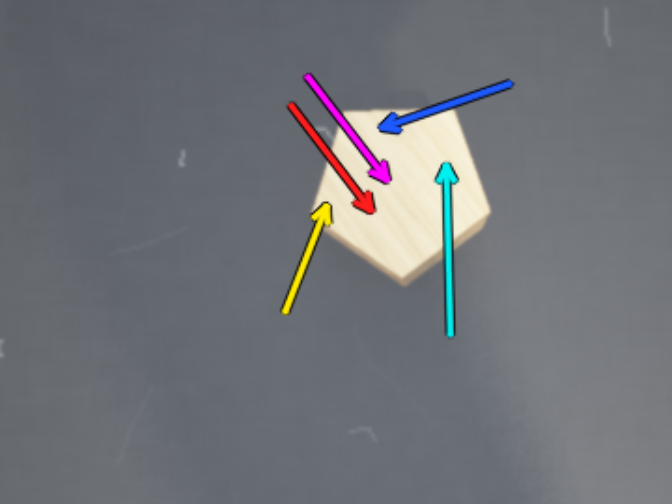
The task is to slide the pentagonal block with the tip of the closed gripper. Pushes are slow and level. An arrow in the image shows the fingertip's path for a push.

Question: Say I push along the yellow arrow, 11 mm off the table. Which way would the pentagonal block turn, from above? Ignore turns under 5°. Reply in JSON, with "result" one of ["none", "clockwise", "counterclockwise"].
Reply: {"result": "clockwise"}
